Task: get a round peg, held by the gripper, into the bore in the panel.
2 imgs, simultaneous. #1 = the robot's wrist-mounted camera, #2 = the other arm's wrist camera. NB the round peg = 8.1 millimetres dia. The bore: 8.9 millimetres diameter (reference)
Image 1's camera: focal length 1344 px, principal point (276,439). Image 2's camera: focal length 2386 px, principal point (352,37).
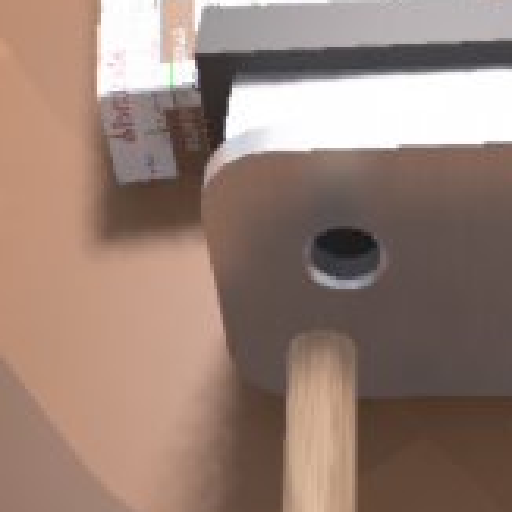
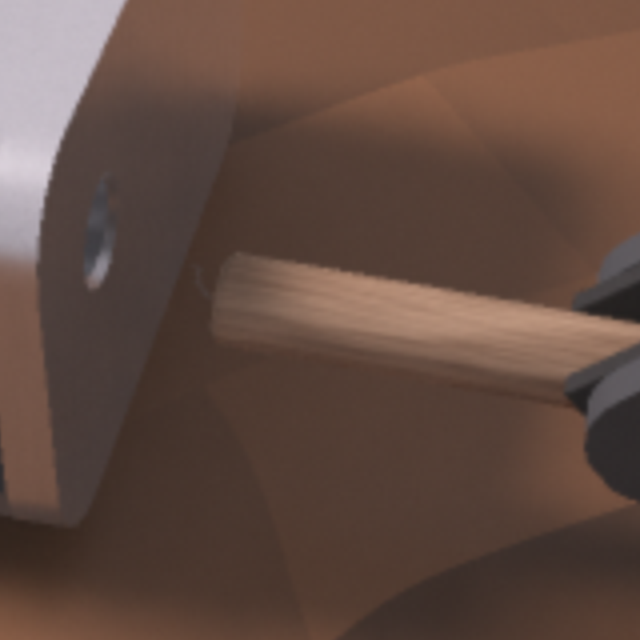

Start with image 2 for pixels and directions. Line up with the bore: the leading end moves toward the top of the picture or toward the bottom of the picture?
Up
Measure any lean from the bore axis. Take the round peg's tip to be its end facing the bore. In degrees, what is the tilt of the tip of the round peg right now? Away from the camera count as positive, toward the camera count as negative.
-4°
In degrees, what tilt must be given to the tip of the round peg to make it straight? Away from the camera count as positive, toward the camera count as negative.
+4°
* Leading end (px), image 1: (322,345)
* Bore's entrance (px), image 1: (345,259)
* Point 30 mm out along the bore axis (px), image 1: (333,452)
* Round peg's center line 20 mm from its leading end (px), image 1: (319,486)
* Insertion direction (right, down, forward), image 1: [0.07, -0.79, 0.61]
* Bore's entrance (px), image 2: (101,230)
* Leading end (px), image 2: (218,296)
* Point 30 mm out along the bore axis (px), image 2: (438,280)
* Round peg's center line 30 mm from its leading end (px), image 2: (559,357)
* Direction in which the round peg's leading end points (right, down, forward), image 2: [-0.98, -0.17, 0.09]
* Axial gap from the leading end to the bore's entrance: 11 mm
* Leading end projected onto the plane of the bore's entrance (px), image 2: (96,278)
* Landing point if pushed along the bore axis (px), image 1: (326,279)
